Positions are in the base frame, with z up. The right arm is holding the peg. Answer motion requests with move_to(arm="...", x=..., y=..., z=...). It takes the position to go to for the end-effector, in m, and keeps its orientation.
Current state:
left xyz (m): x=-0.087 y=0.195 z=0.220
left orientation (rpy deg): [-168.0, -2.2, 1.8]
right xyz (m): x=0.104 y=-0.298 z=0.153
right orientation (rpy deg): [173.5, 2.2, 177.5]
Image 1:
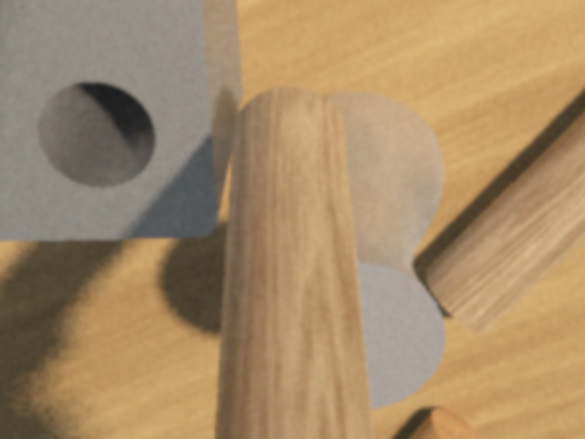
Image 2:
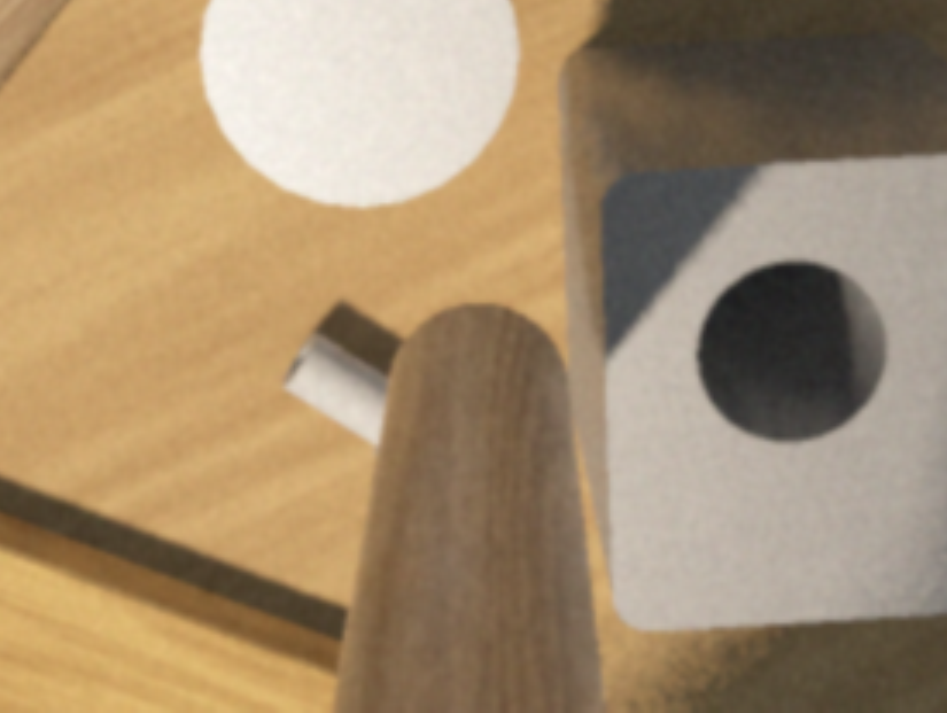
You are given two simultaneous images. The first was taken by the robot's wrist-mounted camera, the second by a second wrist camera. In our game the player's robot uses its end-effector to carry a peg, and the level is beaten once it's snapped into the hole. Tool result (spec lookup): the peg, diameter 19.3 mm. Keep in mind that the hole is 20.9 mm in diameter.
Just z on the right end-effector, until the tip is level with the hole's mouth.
move_to(arm="right", x=0.104, y=-0.298, z=0.150)

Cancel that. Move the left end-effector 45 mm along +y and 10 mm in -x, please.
move_to(arm="left", x=-0.097, y=0.240, z=0.220)

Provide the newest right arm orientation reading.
[173.5, 2.2, 177.5]
